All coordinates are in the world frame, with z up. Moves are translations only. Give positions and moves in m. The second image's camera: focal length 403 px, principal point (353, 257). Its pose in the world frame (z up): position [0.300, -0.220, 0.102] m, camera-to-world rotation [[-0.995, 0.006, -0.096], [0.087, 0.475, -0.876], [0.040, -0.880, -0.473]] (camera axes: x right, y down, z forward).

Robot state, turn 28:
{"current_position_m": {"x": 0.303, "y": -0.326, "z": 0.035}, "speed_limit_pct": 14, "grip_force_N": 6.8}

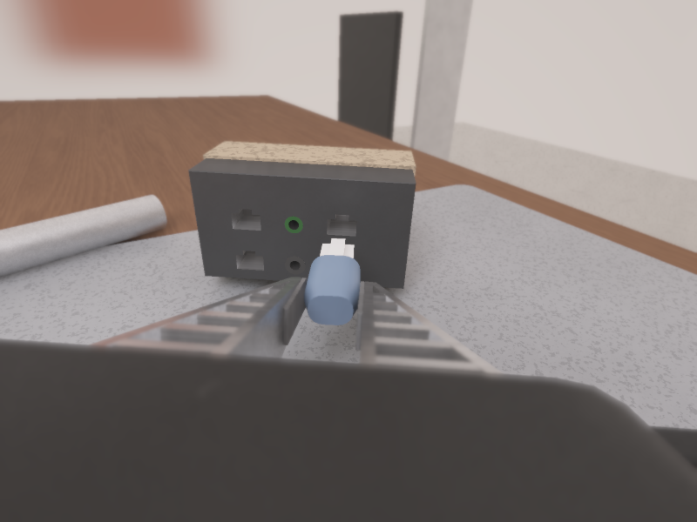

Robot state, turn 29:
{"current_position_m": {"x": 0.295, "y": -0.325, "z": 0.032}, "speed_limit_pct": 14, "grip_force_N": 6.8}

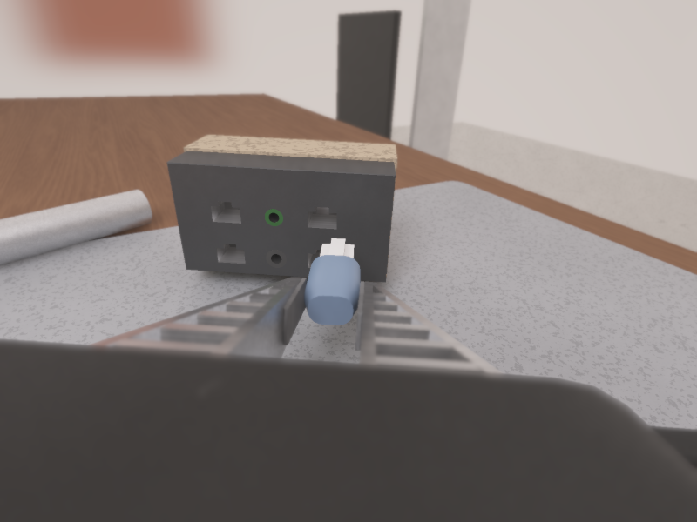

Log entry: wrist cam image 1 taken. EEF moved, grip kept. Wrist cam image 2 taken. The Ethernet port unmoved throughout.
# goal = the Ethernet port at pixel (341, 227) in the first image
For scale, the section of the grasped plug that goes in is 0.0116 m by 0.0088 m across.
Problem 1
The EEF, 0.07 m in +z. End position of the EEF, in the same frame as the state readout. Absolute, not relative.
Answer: {"x": 0.295, "y": -0.325, "z": 0.102}
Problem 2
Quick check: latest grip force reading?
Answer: 6.8 N
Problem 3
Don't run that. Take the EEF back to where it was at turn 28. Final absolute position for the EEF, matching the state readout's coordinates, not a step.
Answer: {"x": 0.303, "y": -0.326, "z": 0.035}
